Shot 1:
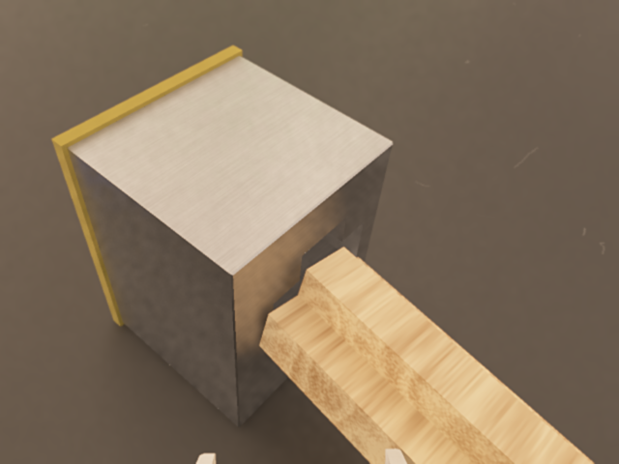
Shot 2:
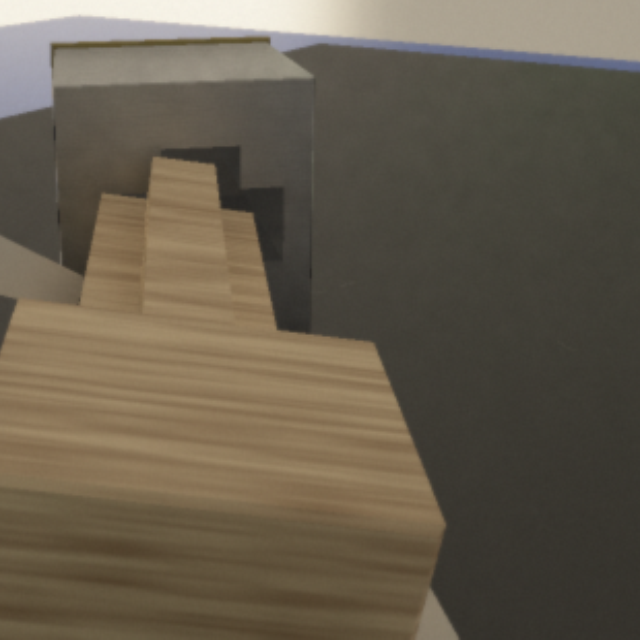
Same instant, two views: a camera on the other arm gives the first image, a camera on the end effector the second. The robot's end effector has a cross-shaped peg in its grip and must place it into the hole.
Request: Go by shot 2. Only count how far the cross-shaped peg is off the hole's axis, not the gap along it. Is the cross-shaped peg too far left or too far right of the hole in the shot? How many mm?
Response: Left, 8 mm

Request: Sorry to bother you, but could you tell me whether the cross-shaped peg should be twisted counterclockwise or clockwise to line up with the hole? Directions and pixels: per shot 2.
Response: Counterclockwise

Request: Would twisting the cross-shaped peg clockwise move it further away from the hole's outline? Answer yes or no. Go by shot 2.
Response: Yes

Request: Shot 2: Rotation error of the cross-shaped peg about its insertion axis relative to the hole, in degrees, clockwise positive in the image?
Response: +9

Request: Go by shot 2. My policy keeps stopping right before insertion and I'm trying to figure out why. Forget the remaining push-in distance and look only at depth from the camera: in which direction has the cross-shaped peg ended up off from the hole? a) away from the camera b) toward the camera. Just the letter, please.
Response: b

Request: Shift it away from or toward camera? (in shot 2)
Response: Away

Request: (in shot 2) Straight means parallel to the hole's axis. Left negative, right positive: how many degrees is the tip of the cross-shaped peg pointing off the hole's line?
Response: 7°

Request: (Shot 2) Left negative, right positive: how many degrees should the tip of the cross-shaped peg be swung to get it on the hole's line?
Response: -7°

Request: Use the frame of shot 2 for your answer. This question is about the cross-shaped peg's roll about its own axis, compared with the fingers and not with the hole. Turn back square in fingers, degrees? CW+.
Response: -9°

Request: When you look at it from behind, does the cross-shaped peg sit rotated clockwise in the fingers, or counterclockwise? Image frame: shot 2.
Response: clockwise

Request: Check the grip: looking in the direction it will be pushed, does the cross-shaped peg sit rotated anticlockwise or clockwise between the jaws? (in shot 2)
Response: It sits rotated clockwise between the jaws.
